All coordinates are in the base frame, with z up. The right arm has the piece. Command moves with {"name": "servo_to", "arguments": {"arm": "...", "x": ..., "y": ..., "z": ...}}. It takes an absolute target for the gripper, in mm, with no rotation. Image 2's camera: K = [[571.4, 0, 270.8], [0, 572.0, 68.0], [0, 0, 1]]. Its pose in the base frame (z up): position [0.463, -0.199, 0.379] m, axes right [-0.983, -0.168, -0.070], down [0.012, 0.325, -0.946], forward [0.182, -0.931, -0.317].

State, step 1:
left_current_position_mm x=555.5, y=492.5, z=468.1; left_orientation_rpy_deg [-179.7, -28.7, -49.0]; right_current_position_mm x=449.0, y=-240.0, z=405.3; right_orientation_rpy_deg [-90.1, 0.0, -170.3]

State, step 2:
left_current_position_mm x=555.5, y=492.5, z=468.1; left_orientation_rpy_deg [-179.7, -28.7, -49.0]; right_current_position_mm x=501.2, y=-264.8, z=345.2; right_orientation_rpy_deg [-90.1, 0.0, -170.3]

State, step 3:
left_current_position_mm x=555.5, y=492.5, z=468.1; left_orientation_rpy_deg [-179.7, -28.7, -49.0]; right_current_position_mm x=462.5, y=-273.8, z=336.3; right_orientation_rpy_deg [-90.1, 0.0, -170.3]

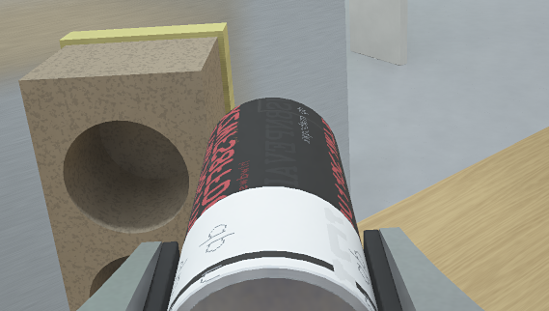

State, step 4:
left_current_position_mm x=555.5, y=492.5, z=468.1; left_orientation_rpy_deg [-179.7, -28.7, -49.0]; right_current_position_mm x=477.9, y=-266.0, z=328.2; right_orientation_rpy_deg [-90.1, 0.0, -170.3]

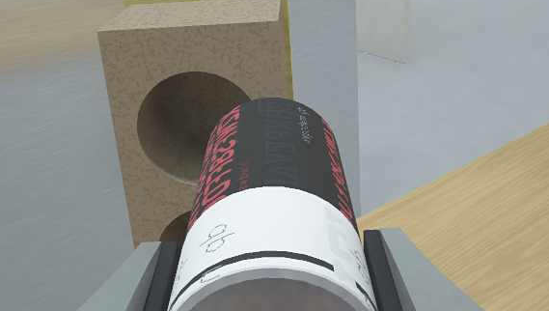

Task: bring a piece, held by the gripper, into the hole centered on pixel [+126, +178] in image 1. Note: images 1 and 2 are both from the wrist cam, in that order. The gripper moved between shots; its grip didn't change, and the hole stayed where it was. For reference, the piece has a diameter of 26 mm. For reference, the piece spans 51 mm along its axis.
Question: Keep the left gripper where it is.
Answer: {"name": "servo_to", "arguments": {"arm": "left", "x": 555.5, "y": 492.5, "z": 468.1}}
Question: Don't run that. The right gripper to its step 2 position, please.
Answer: {"name": "servo_to", "arguments": {"arm": "right", "x": 501.2, "y": -264.8, "z": 345.2}}
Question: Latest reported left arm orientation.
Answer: [-179.7, -28.7, -49.0]
